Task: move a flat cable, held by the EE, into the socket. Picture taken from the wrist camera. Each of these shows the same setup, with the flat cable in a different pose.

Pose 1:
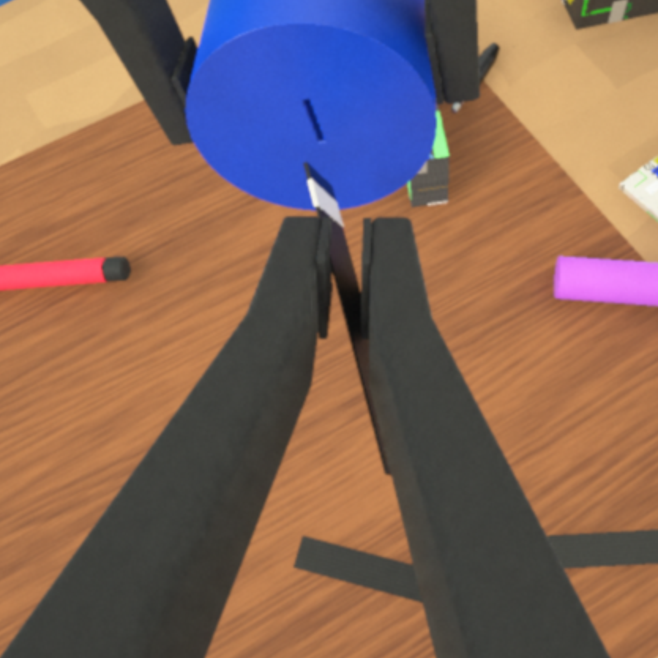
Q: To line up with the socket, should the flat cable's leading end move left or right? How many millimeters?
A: Left, 1.6 mm
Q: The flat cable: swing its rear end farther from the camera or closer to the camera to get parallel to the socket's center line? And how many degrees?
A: Closer, 6°
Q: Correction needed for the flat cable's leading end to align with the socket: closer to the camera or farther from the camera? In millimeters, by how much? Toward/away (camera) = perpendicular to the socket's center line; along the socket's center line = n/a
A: Closer, 4.5 mm
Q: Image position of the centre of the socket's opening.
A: [314, 121]
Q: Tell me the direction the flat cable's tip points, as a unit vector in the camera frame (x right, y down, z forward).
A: [-0.25, -0.86, 0.44]

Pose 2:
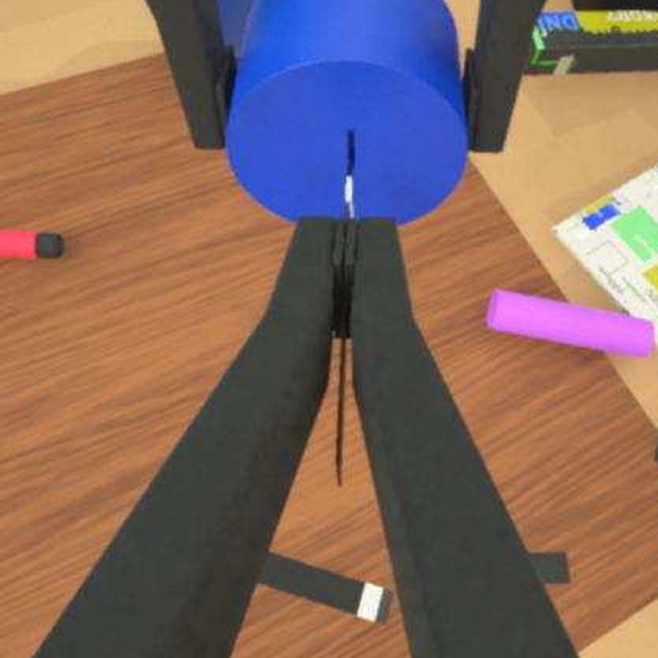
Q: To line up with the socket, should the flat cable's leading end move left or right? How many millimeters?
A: 0.0 mm
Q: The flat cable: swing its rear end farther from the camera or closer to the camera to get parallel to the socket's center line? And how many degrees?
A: 0°
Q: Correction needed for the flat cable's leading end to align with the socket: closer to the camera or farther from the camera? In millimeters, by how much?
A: 0.0 mm
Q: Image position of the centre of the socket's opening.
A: [351, 151]
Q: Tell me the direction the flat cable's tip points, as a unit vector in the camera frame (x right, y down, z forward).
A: [0.01, -0.82, 0.57]

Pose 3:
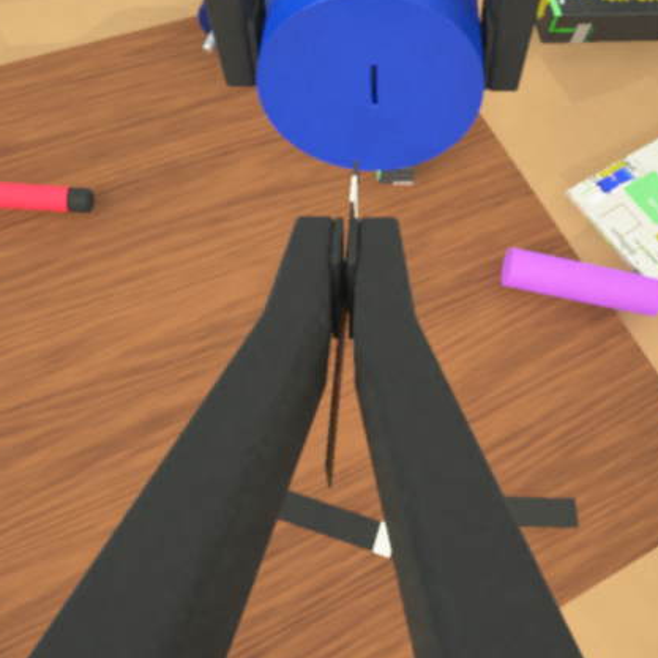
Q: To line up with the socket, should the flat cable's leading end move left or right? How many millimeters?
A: Right, 2.7 mm
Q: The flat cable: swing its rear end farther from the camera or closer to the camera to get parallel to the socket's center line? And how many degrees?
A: Closer, 1°
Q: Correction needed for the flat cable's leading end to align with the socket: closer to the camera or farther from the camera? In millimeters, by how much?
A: Closer, 0.5 mm
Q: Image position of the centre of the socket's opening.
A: [374, 86]
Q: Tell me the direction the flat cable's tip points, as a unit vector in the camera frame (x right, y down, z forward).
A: [0.06, -0.84, 0.53]

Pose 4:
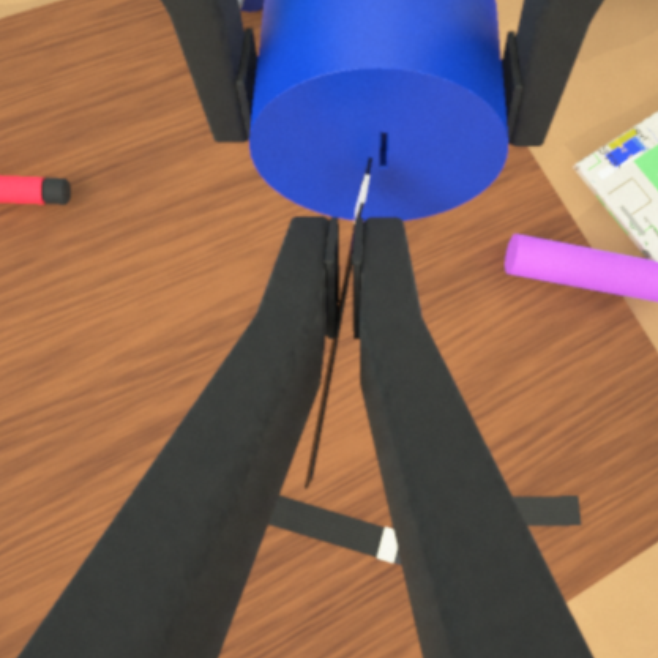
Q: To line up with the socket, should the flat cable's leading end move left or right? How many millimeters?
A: Right, 3.3 mm
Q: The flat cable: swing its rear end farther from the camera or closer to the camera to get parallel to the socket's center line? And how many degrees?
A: 0°
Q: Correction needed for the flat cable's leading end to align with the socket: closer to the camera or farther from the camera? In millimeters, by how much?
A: Closer, 3.9 mm
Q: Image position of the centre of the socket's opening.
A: [383, 151]
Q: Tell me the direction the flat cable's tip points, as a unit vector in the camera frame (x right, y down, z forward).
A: [0.15, -0.89, 0.43]

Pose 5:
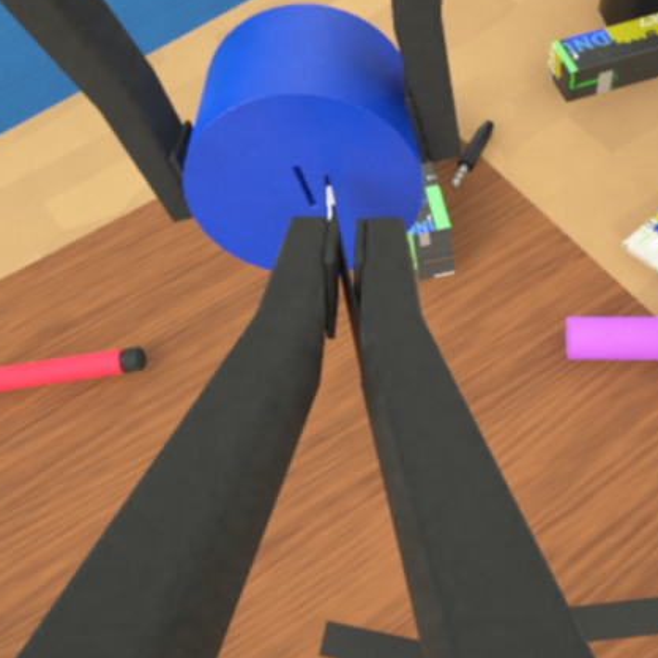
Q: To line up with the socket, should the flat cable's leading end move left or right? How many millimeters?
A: Left, 4.6 mm
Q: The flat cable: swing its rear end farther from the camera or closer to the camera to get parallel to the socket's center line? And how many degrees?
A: Farther, 8°
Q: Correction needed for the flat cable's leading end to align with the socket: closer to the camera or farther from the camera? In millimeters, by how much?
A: Farther, 1.1 mm
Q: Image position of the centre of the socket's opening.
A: [305, 187]
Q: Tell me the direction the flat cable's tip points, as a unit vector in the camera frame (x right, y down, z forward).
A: [-0.18, -0.65, 0.74]

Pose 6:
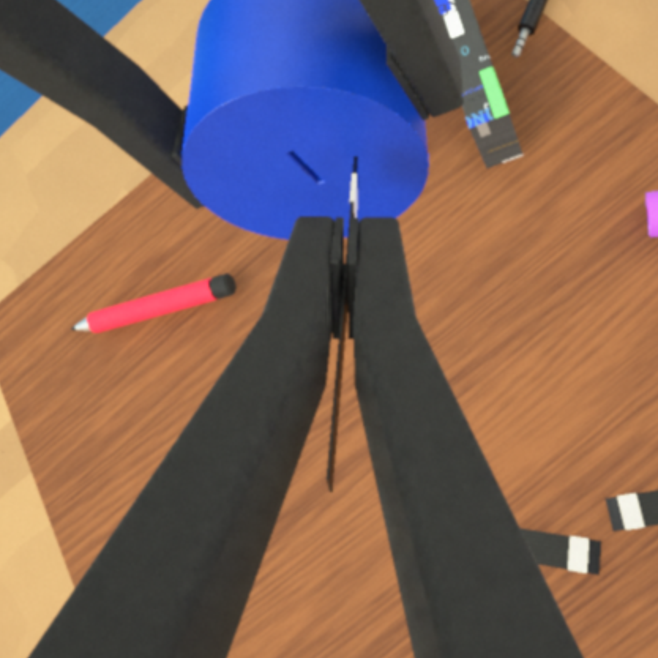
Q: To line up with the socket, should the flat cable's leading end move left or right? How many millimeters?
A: Left, 9.9 mm
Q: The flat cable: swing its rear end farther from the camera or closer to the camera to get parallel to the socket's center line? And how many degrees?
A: Closer, 4°
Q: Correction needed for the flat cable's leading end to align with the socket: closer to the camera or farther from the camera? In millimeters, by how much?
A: Farther, 3.6 mm
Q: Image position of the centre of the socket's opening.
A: [305, 168]
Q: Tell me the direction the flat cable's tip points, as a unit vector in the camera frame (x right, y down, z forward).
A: [0.06, -0.90, 0.44]

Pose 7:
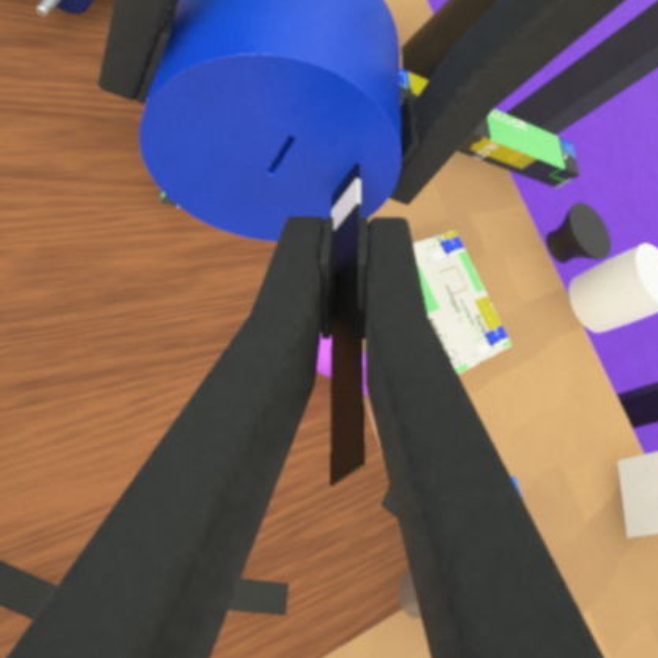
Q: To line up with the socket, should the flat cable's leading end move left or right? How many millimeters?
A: Left, 12.6 mm
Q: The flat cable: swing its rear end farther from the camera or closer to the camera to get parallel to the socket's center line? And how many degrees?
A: Closer, 1°
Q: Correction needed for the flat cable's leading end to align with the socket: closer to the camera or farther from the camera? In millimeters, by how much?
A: Closer, 4.6 mm
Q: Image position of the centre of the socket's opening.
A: [281, 156]
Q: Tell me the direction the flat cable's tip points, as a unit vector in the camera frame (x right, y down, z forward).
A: [-0.03, -0.83, 0.56]
